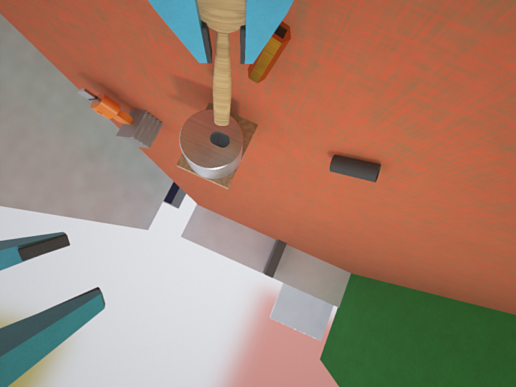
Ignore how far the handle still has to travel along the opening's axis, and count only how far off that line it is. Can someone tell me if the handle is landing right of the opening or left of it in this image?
It's landing right of it.

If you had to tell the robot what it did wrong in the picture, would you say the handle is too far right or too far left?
I'd say it's too far right.

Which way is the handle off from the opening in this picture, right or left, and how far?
Right, 3.0 mm

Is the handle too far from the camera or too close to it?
Too far from the camera, by 4.6 mm.

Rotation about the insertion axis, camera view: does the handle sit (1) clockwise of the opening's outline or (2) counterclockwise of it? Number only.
2

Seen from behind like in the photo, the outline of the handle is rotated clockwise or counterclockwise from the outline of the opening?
counterclockwise

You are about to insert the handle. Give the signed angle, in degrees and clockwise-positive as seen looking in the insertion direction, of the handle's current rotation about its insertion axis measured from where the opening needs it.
-22°

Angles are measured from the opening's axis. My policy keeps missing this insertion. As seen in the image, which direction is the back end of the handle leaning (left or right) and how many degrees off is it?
Right, 3 degrees
